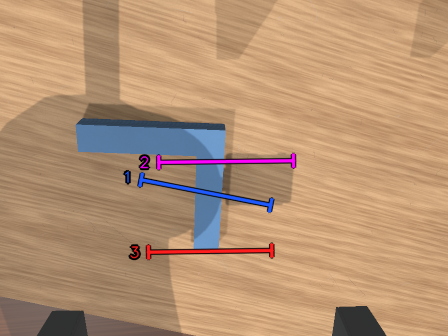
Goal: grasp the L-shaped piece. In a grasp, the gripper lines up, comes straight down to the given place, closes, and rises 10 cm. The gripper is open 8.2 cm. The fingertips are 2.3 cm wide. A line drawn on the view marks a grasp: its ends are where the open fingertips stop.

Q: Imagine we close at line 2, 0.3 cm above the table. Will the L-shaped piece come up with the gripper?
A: No
